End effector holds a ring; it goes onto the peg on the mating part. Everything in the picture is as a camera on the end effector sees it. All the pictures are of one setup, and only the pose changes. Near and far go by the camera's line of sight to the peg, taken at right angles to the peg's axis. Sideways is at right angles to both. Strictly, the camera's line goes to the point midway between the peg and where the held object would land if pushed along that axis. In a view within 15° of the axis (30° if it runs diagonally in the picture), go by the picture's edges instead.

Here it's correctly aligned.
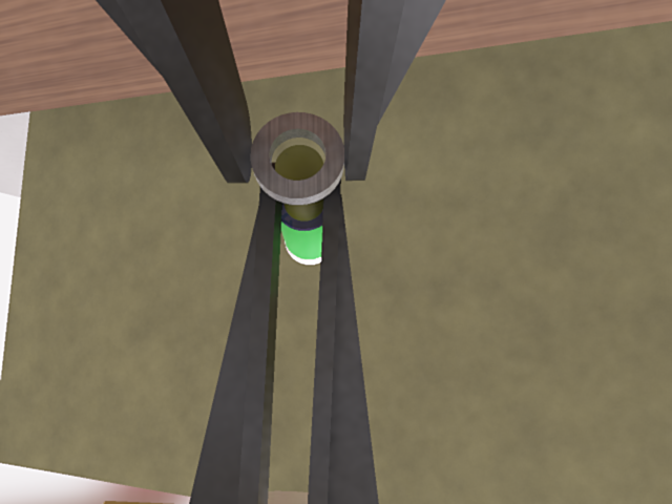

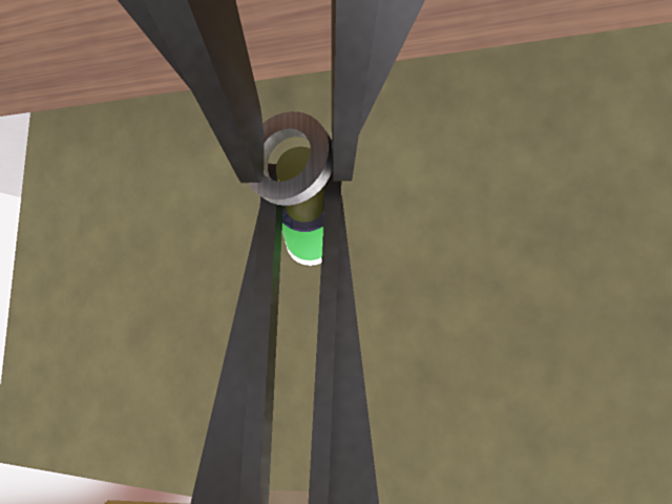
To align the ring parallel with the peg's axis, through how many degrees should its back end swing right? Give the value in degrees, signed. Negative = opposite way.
20
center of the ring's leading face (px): [292, 162]

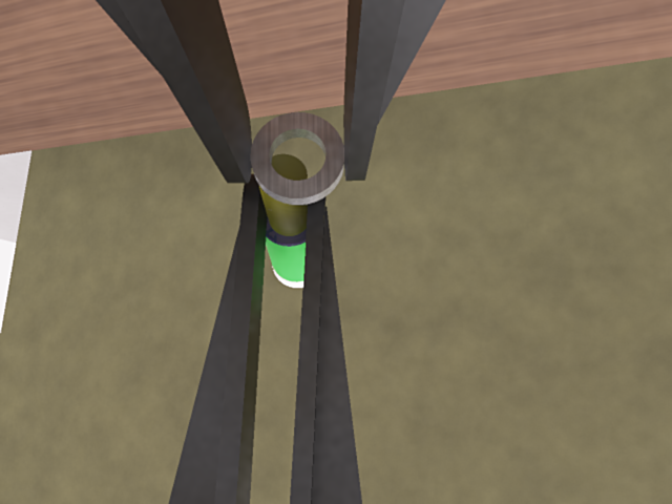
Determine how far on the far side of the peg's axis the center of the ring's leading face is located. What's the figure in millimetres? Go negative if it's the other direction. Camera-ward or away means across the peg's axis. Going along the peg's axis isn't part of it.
3
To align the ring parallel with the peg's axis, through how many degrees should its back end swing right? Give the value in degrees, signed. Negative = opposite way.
1
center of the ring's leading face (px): [298, 162]

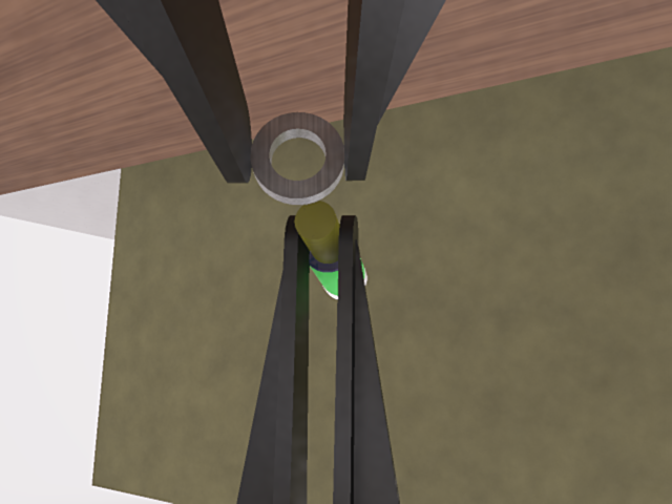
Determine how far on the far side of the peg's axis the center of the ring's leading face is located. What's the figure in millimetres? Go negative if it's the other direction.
4
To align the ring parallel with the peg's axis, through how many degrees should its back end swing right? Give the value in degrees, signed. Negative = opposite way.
-7
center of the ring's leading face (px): [298, 162]

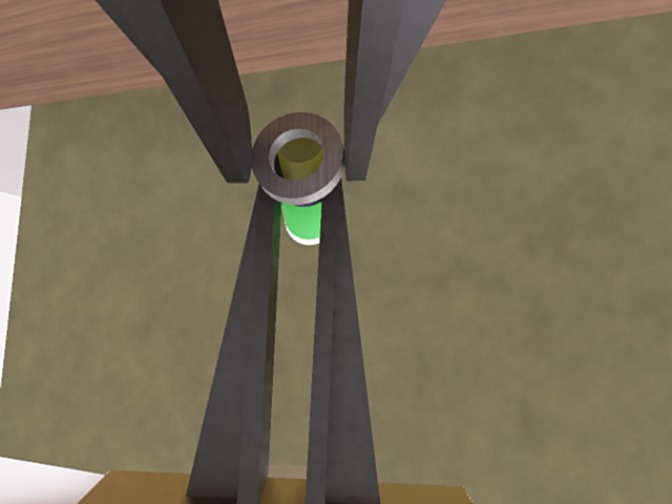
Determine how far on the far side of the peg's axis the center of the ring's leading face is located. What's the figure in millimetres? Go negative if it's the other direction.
-9
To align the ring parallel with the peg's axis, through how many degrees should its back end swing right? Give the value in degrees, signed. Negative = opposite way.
9
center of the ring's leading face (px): [300, 162]

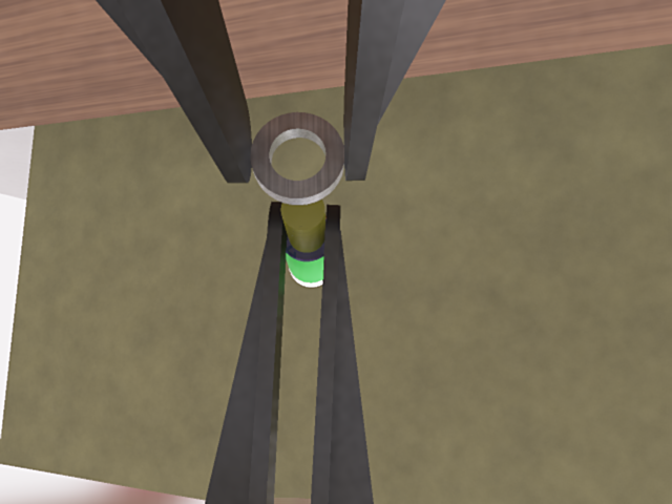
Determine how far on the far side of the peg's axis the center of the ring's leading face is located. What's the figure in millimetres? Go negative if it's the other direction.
6
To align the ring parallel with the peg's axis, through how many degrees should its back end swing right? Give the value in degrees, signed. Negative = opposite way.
0
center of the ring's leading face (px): [298, 162]

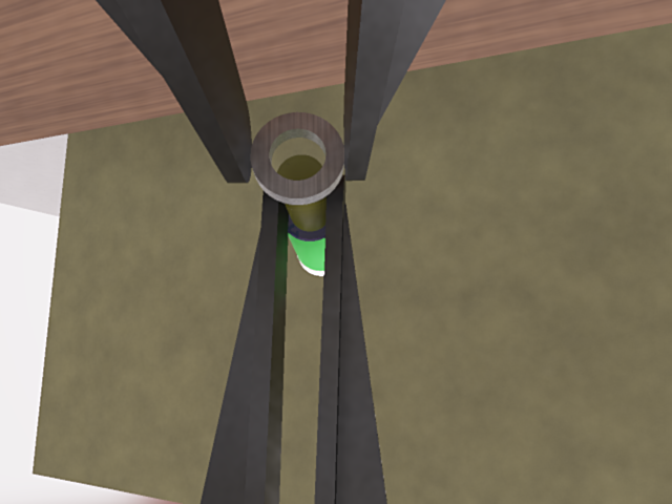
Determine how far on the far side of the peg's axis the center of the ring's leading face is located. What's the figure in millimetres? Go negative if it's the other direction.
3
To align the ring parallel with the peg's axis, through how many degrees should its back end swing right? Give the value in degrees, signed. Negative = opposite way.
-3
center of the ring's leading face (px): [298, 162]

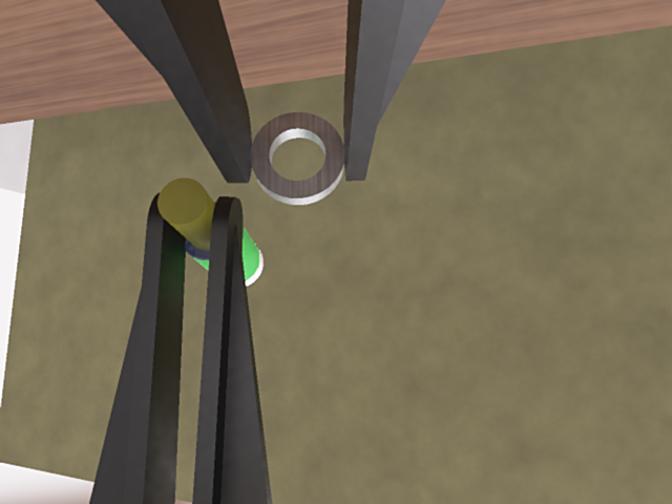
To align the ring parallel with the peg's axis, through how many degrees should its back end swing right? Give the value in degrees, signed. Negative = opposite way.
-2
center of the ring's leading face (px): [298, 162]
